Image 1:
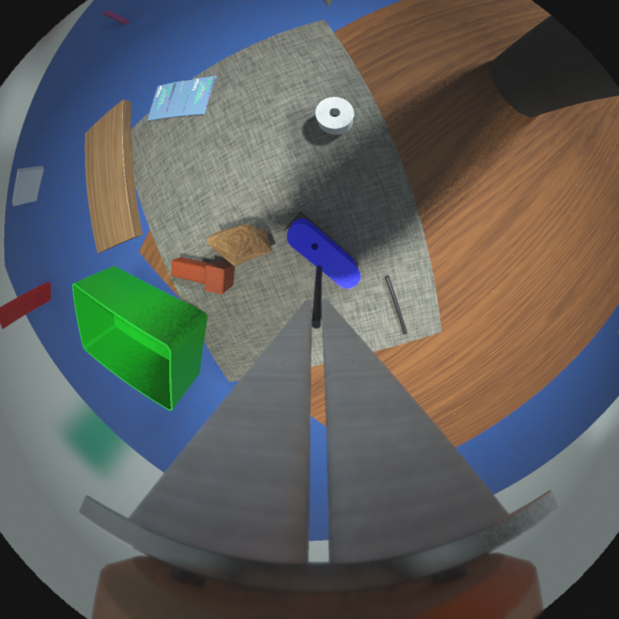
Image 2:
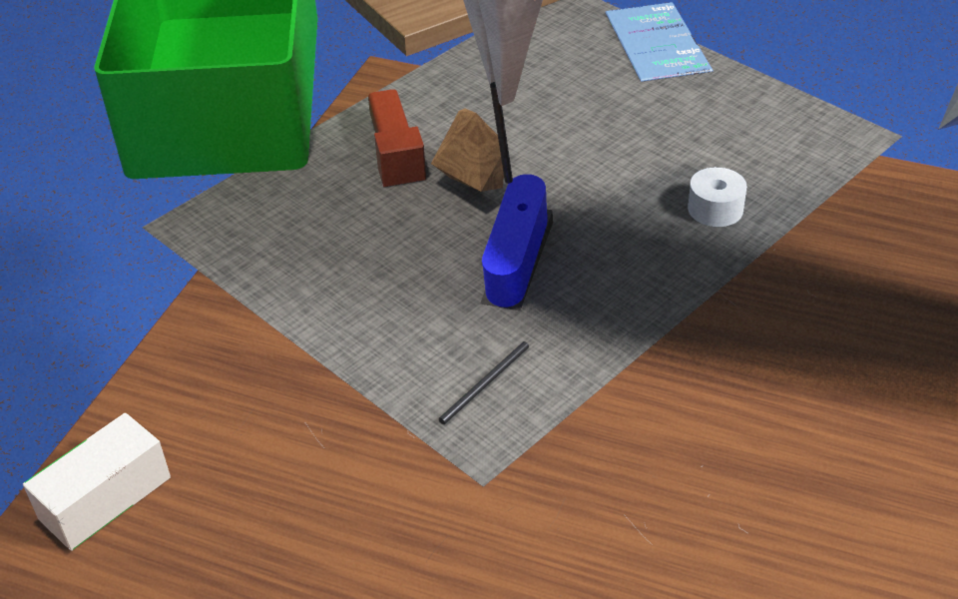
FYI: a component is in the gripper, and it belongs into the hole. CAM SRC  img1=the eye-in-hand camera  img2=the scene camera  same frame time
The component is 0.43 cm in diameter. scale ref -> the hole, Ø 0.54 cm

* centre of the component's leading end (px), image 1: [319, 268]
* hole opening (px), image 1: [314, 246]
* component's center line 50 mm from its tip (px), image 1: [317, 306]
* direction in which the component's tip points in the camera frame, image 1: [0.05, -0.53, 0.85]
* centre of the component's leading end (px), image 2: [508, 180]
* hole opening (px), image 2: [522, 206]
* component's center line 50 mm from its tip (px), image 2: [497, 108]
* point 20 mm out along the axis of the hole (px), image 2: [520, 181]
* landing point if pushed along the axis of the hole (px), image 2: [511, 215]
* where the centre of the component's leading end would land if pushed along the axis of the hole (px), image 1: [318, 256]

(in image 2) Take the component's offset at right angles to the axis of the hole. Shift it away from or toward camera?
Away

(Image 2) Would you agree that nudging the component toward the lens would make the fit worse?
Yes

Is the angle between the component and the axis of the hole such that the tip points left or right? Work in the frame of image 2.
right

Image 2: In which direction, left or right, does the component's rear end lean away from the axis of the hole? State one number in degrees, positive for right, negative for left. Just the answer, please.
-3

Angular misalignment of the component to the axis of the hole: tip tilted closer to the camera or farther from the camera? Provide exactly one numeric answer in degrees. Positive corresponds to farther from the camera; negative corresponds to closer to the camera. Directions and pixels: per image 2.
-1

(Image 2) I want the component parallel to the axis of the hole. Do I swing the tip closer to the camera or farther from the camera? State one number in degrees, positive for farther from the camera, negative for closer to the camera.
+1

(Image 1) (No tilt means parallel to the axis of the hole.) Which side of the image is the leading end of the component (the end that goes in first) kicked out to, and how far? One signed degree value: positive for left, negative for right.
-2°

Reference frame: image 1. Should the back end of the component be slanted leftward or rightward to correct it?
It should be slanted rightward.

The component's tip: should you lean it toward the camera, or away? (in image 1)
away

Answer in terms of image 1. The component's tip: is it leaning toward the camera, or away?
toward
